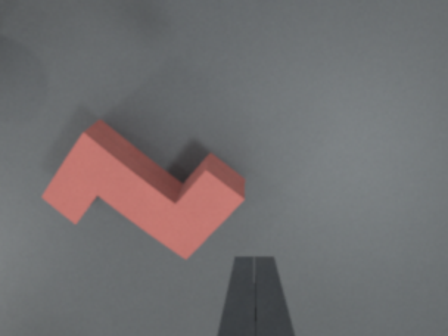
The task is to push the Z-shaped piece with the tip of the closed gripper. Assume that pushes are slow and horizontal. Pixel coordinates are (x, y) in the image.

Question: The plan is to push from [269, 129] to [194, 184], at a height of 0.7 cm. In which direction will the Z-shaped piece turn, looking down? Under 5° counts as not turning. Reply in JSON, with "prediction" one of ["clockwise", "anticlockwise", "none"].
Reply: {"prediction": "clockwise"}
